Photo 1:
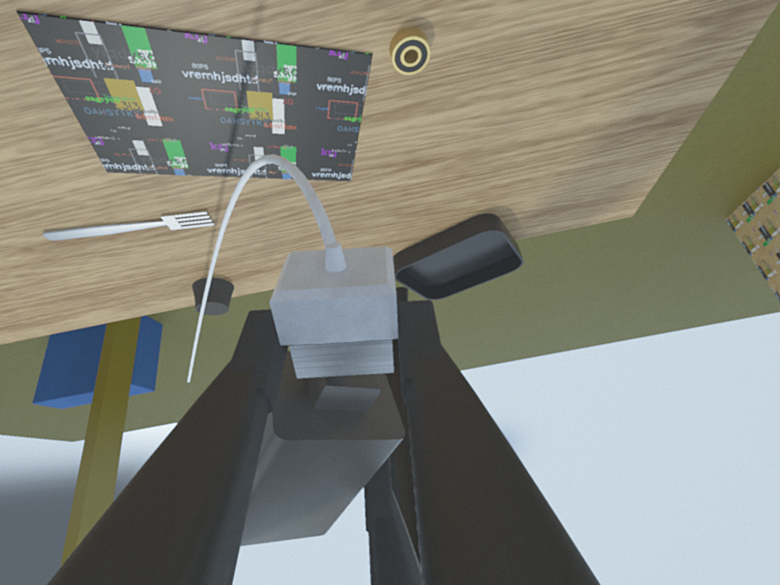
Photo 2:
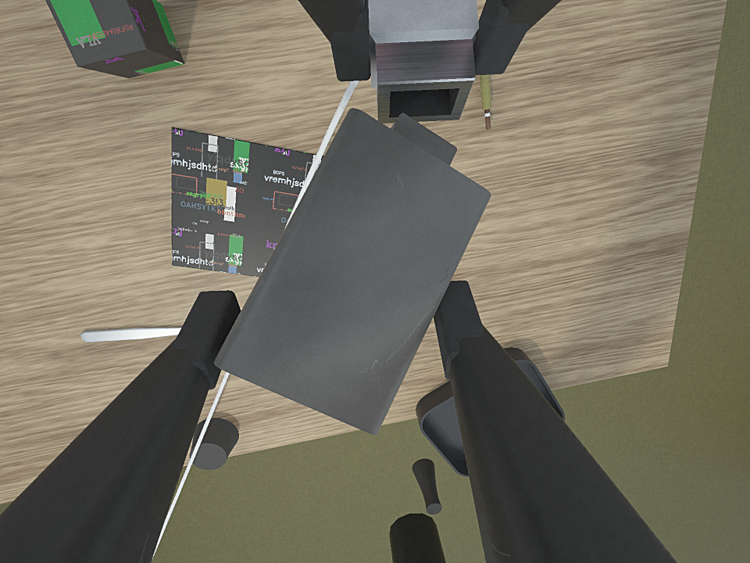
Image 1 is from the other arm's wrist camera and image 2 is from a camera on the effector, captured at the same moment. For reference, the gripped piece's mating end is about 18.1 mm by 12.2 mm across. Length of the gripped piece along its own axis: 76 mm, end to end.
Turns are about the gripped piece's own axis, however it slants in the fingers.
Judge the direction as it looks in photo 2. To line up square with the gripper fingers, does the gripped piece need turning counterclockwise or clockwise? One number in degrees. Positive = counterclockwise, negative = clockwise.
16
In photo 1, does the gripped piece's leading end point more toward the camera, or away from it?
toward
